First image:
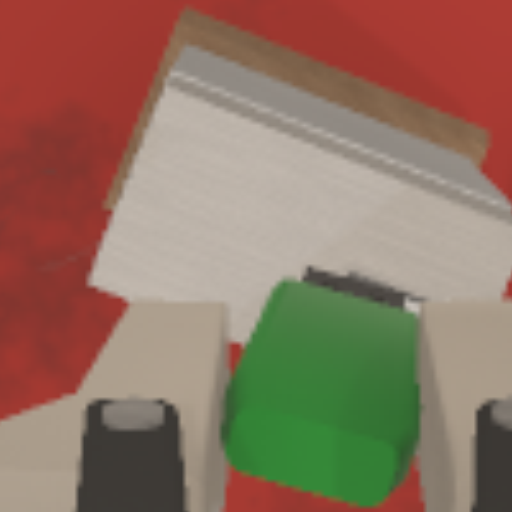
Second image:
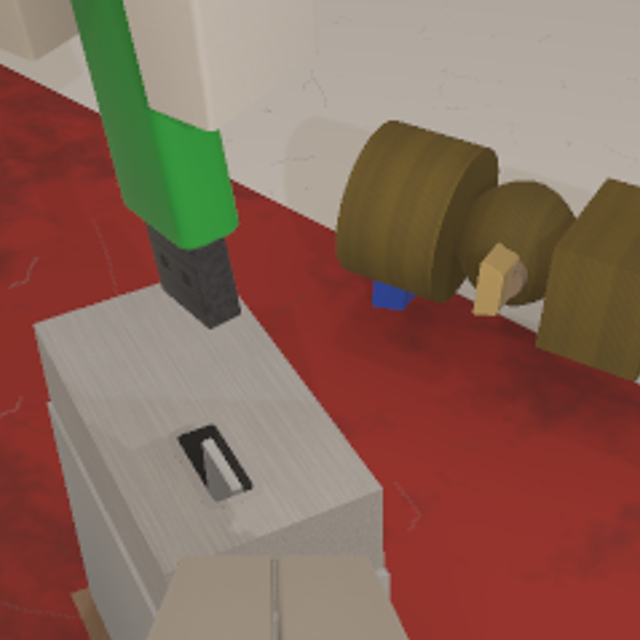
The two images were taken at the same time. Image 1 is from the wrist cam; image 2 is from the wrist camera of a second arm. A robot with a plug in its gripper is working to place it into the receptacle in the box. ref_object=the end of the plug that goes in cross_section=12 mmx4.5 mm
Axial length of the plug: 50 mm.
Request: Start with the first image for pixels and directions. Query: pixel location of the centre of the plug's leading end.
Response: [351, 297]
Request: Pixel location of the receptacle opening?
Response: [387, 306]
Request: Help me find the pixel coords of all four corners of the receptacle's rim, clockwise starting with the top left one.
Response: [349, 270], [439, 305], [423, 340], [334, 306]
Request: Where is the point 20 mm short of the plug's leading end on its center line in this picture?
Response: [338, 349]
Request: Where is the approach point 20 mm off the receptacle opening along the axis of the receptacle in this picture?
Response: [402, 350]
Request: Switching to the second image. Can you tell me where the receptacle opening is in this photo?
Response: [214, 461]
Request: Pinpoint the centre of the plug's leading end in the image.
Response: [201, 302]
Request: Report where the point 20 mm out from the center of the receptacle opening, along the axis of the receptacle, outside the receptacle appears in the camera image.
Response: [199, 336]
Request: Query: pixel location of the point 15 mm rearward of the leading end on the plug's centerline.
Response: [175, 192]
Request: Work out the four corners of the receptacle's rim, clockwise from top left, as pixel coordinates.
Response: [175, 437], [213, 423], [255, 488], [215, 503]
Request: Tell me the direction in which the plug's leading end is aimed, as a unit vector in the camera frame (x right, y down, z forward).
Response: [0.17, 0.81, 0.56]
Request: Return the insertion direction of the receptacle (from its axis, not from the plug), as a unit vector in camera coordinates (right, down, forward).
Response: [0.07, 0.77, 0.63]
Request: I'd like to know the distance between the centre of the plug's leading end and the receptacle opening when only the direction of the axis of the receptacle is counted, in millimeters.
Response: 18.2
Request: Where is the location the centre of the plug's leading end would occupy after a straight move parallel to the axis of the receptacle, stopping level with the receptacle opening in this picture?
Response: [215, 414]
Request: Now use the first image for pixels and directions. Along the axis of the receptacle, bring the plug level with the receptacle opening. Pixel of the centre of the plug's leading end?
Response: [342, 261]
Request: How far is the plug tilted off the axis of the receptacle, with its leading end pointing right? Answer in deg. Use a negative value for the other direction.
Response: 7.7
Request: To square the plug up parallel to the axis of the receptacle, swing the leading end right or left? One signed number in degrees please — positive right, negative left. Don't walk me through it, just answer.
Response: -7.7
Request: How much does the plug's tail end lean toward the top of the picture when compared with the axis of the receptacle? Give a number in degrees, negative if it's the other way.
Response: -0.7
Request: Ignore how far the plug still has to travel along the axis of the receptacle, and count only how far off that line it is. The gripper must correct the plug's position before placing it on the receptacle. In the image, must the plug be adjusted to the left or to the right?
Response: To the right
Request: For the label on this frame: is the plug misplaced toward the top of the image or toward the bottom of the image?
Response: Top
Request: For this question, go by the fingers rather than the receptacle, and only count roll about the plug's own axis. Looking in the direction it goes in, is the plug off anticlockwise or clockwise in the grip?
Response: clockwise
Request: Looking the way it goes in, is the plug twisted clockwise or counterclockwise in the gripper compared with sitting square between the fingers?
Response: It's twisted clockwise in the gripper.
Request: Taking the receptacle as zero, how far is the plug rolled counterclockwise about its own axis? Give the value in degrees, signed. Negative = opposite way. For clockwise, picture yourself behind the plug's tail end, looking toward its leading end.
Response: 7.5
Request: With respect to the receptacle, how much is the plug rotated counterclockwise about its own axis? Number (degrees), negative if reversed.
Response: 7.5
